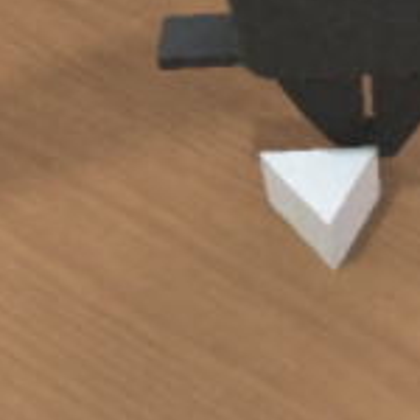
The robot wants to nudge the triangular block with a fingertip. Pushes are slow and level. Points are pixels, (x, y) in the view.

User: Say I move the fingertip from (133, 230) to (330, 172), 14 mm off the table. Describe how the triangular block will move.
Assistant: It slides, and turns clockwise by about 75° (seen from above).
